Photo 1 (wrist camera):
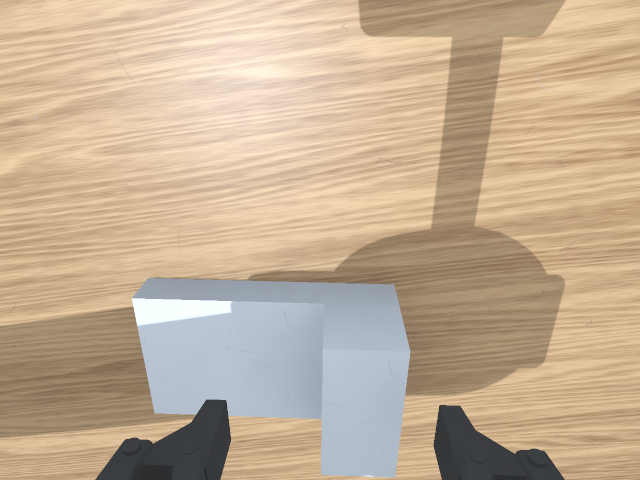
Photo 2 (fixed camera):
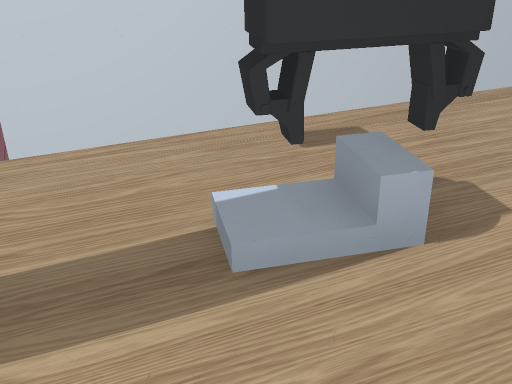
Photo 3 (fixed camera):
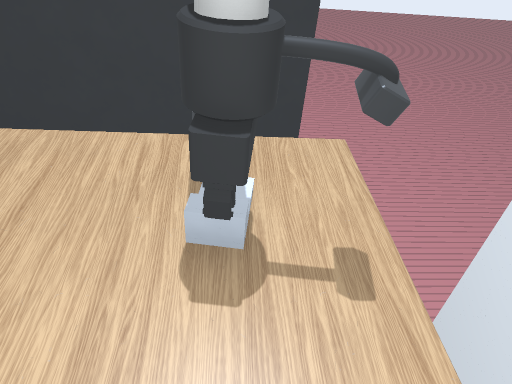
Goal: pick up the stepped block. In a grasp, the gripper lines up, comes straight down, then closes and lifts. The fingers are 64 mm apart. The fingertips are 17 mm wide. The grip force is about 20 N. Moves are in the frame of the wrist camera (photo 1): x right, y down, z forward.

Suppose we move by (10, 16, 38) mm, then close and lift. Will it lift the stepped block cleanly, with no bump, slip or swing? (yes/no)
yes

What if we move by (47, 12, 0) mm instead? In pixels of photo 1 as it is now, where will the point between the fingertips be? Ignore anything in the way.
(484, 462)

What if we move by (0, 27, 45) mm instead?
(328, 444)

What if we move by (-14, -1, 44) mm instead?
(294, 374)

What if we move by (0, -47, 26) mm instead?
(329, 265)
